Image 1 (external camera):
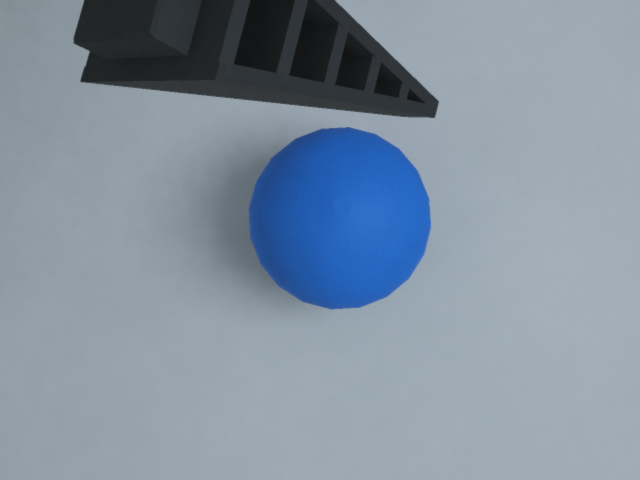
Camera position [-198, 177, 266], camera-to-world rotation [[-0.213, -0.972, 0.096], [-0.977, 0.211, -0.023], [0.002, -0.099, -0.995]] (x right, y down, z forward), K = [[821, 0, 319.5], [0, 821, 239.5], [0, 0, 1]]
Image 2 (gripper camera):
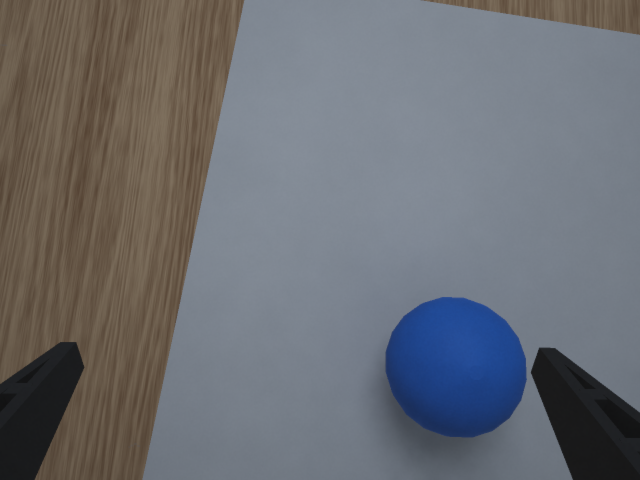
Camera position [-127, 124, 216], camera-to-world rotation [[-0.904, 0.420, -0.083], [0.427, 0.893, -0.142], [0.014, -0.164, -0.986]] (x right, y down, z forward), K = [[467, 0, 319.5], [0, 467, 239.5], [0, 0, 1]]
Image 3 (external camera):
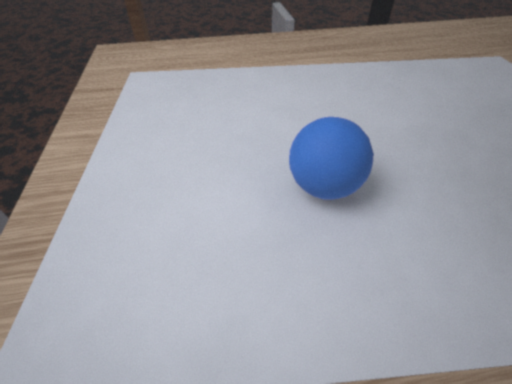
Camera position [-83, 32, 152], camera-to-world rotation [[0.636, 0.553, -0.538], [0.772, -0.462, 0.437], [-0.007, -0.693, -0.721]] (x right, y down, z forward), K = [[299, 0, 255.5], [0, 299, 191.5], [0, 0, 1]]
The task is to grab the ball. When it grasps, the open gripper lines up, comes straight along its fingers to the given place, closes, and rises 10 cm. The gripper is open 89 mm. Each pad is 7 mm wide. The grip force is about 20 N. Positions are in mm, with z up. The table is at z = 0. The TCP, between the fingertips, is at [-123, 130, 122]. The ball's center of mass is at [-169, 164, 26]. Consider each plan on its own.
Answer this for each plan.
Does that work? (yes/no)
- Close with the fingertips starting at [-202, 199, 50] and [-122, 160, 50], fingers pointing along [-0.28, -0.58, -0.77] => no
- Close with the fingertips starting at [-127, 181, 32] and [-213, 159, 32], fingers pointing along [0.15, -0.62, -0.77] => yes
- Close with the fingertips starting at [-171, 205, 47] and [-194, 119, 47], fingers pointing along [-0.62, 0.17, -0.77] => no
